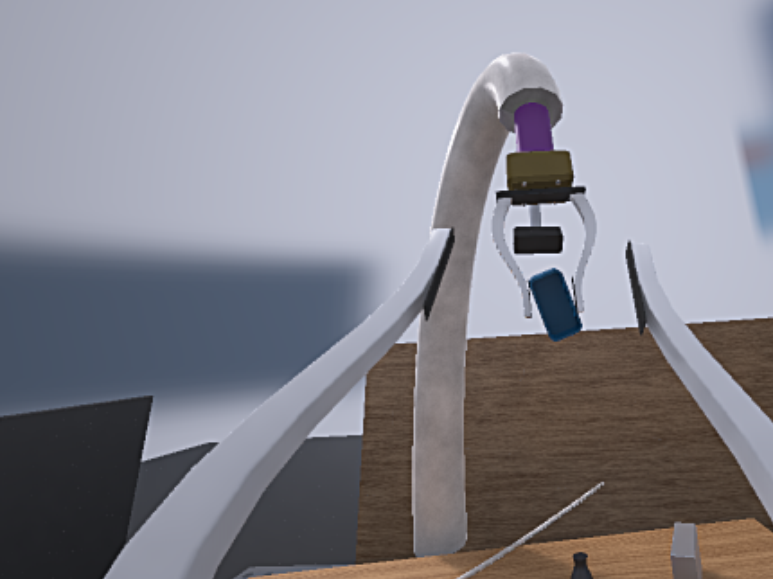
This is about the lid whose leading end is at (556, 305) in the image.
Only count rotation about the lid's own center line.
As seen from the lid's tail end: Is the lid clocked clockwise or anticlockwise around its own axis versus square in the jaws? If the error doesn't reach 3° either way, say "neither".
Clockwise
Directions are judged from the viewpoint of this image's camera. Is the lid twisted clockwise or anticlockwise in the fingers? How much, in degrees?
Anticlockwise, 17°
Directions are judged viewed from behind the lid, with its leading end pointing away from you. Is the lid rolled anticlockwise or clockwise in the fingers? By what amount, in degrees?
Clockwise, 17°
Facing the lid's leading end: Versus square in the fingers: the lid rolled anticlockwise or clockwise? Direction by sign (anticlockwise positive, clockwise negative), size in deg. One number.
17
